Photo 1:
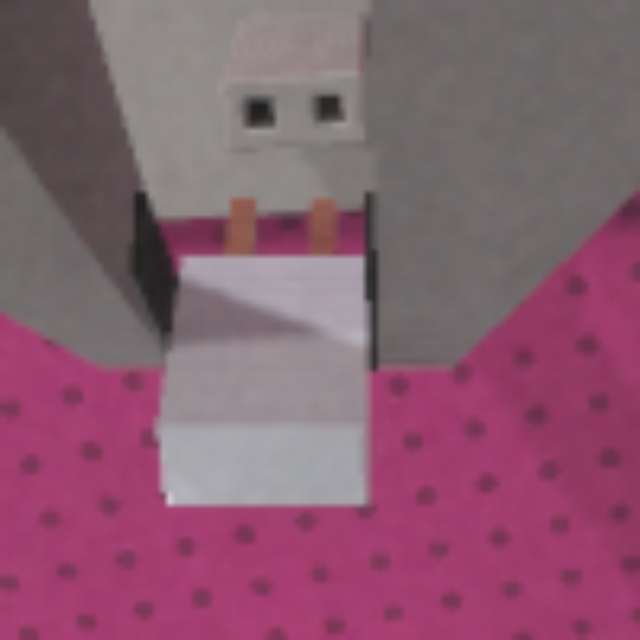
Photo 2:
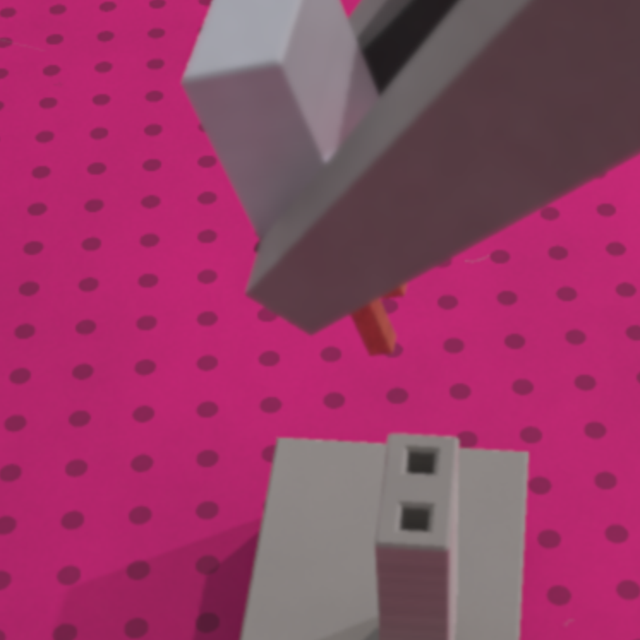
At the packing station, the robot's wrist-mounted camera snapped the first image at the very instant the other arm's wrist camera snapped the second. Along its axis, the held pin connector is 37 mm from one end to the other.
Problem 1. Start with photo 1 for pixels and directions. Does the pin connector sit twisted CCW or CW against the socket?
It sits twisted 3° CW.
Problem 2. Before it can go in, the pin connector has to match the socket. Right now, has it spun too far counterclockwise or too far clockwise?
clockwise
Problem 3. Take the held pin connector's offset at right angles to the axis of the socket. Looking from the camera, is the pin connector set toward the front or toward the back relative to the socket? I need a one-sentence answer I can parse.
It is set toward the back.
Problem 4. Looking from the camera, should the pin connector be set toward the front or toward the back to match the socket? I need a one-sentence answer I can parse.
It should be set toward the front.
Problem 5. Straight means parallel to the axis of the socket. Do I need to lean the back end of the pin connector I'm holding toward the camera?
Yes.
